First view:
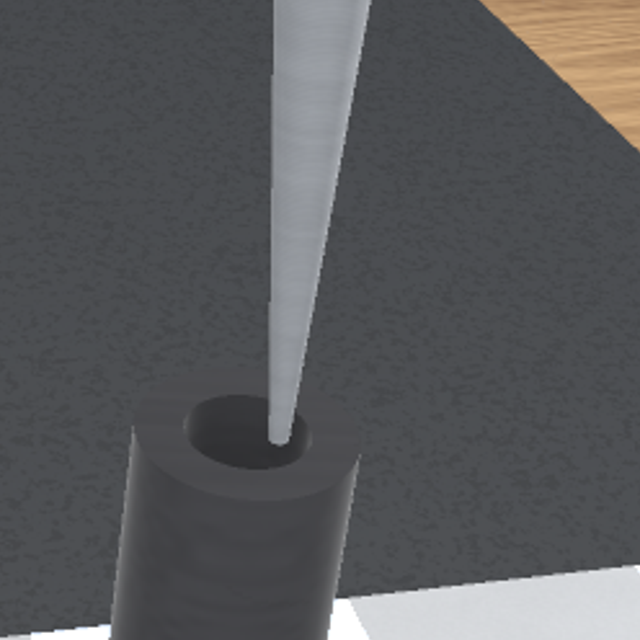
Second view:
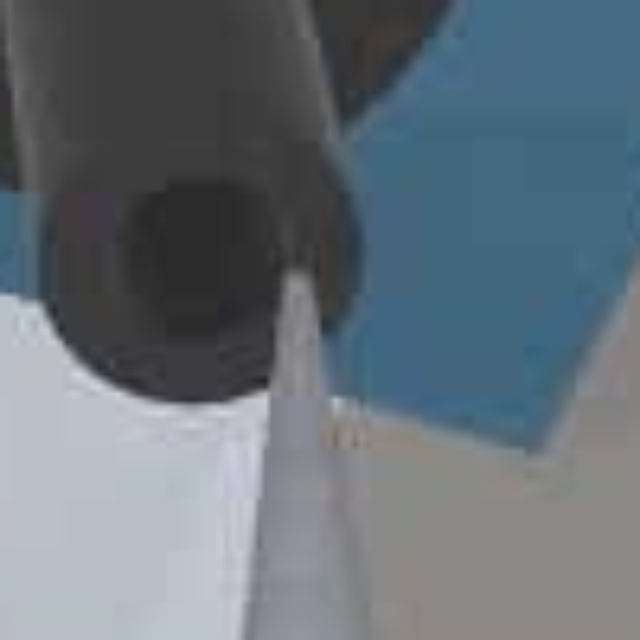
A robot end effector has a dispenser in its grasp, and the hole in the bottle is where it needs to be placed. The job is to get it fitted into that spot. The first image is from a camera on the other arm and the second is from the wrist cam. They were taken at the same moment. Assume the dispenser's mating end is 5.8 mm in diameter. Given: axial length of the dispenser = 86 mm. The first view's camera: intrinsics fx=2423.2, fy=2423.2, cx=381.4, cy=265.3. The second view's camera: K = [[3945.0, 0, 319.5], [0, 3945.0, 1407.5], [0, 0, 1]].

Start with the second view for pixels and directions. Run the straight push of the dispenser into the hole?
No. Tilt the dispenser's rear end 6 deg to the right, pivoting on its tip. Move the dispenser 3.7 mm to the left and 0.8 mm nearer to the camera. Then guide it straight in.
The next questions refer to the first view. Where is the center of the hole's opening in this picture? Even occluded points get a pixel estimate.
(247, 431)
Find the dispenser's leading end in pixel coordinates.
(278, 439)
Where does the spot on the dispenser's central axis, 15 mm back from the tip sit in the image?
(301, 202)
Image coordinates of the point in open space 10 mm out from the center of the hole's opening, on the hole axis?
(268, 288)
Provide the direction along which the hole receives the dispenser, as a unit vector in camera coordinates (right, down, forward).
[-0.15, 0.85, 0.51]
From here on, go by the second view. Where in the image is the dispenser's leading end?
(297, 284)
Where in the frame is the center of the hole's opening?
(200, 261)
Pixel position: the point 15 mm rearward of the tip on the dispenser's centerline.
(303, 487)
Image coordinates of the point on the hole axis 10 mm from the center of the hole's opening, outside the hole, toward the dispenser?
(225, 392)
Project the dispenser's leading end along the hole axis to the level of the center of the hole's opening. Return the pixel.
(292, 258)
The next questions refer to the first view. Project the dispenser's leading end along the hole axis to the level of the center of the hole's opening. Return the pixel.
(274, 468)
